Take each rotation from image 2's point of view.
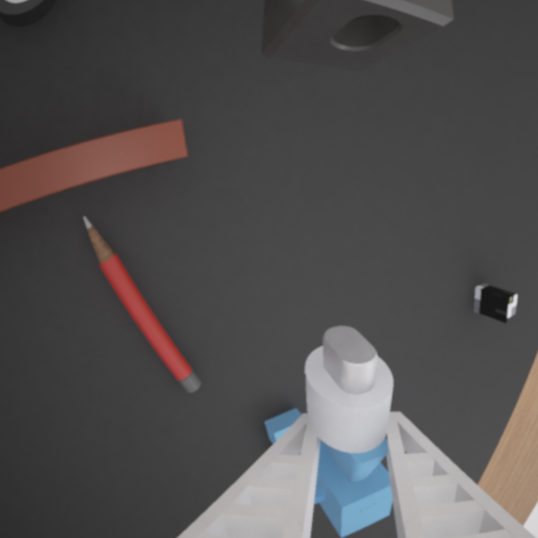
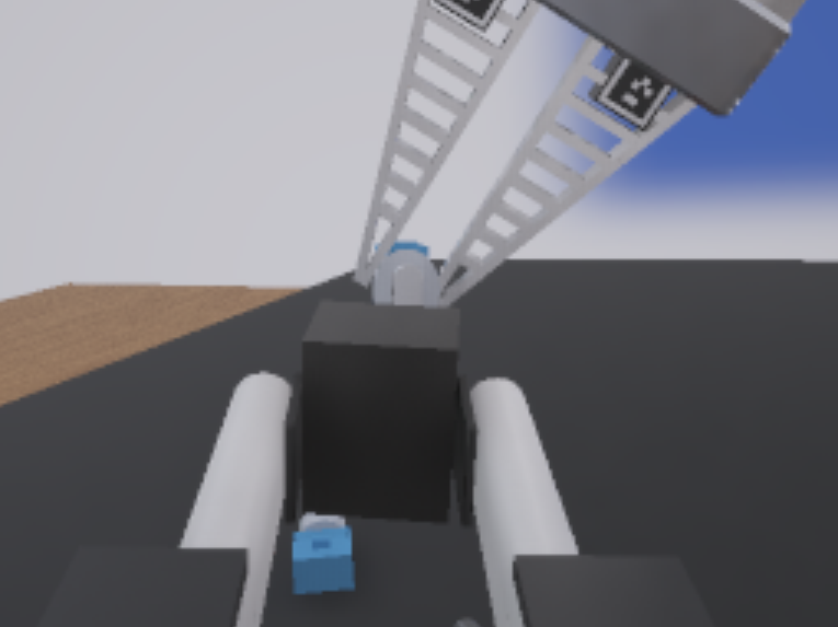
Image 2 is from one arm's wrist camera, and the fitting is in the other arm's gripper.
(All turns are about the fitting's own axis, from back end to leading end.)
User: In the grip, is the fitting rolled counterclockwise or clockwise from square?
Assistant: Counterclockwise
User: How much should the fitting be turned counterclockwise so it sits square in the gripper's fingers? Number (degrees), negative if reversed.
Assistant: -29
